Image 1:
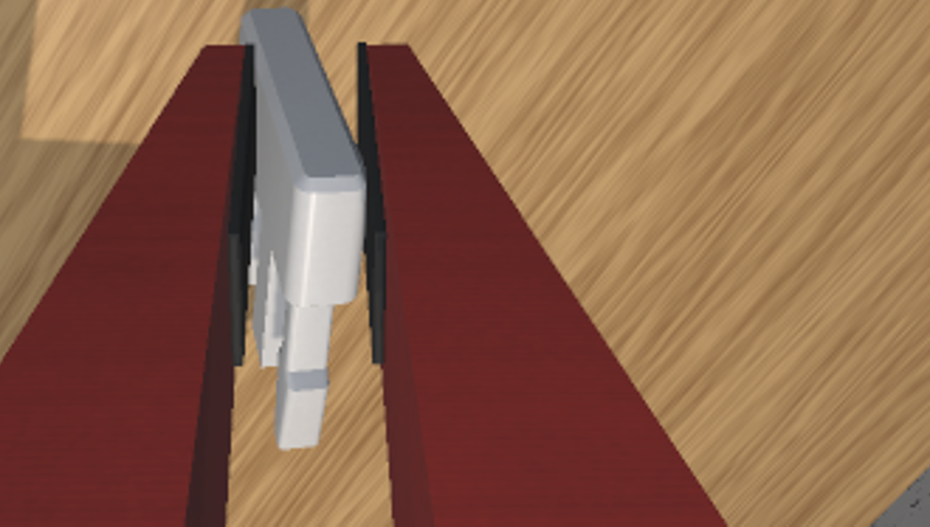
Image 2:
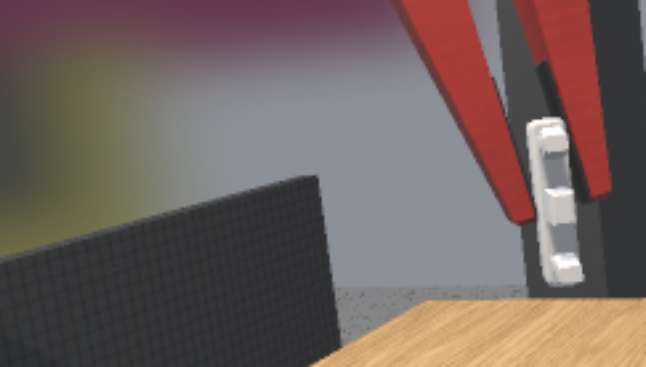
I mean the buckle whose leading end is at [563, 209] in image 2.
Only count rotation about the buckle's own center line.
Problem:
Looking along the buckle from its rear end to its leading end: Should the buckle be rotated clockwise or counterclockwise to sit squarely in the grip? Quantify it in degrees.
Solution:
Clockwise, 12 degrees
